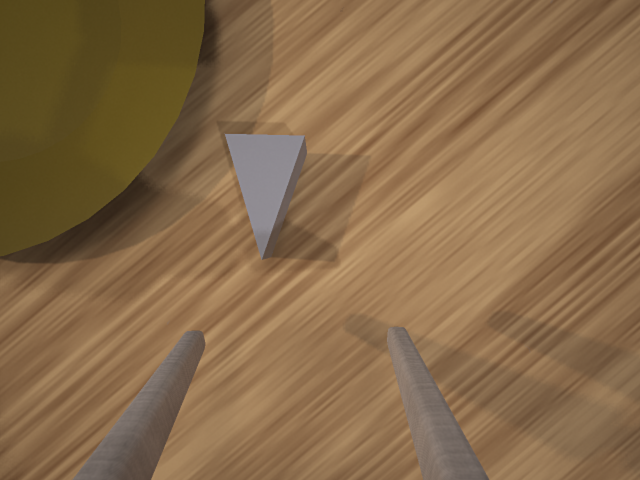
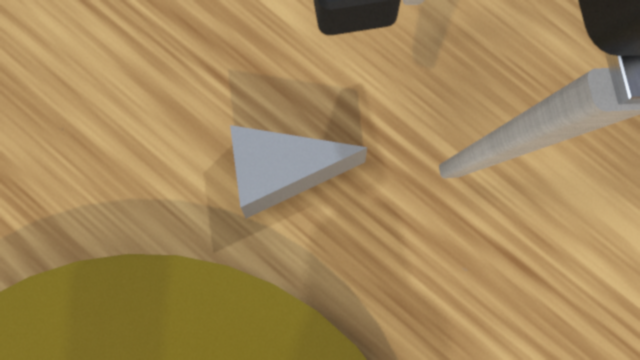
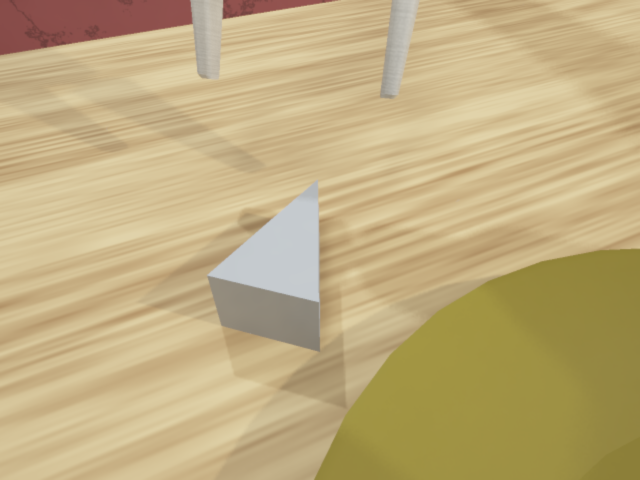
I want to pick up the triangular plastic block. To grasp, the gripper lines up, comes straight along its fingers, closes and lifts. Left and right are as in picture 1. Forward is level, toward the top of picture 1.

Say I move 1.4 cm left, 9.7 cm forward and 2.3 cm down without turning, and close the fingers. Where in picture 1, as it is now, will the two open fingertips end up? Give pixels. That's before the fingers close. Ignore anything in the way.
(194, 113) and (347, 110)

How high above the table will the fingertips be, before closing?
2.7 cm

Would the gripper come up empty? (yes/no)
yes

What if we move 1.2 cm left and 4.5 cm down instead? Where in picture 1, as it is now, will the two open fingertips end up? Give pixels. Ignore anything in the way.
(213, 312) and (345, 309)
